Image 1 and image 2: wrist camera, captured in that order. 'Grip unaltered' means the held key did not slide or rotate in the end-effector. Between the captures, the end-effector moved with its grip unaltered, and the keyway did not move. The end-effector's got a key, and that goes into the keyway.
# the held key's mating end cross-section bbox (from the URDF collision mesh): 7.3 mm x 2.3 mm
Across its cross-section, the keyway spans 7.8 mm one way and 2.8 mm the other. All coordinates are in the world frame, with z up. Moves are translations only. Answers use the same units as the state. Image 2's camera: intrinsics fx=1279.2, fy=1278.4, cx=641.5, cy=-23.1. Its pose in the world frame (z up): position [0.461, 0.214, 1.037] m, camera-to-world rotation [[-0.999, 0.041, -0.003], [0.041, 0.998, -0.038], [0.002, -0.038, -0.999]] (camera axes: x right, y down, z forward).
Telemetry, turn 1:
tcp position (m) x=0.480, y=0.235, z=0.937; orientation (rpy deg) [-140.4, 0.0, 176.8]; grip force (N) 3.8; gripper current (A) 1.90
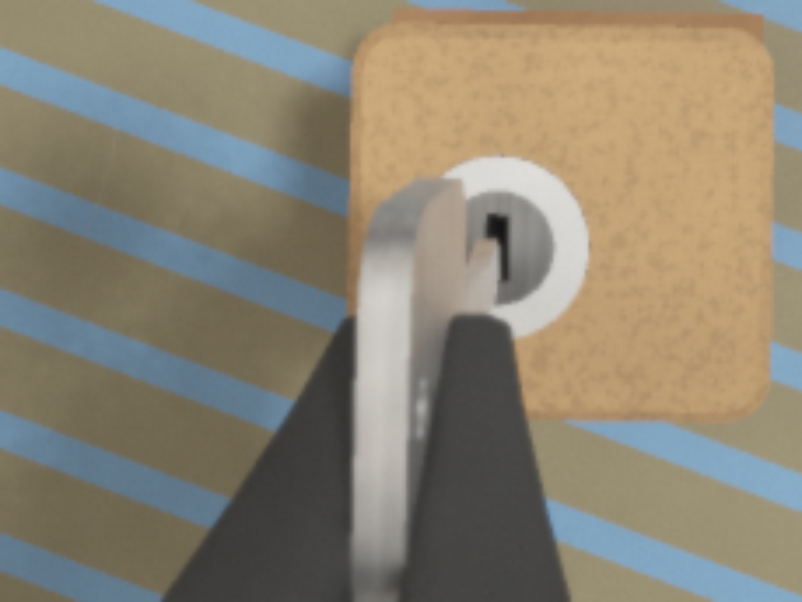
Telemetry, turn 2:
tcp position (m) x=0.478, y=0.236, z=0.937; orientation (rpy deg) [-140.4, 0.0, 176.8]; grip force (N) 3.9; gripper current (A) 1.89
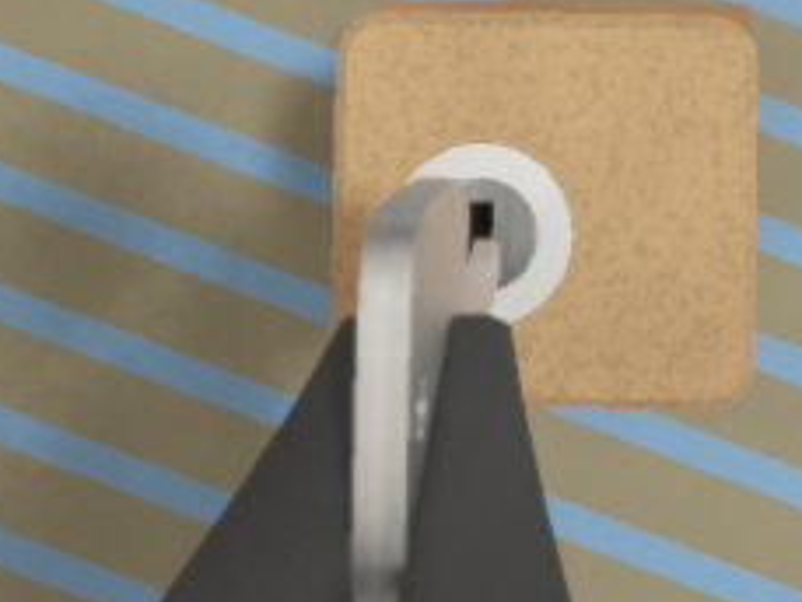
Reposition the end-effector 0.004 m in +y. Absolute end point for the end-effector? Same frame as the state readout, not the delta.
x=0.478, y=0.240, z=0.937

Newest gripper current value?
1.89 A

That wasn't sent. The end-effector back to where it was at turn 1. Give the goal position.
x=0.480, y=0.235, z=0.937
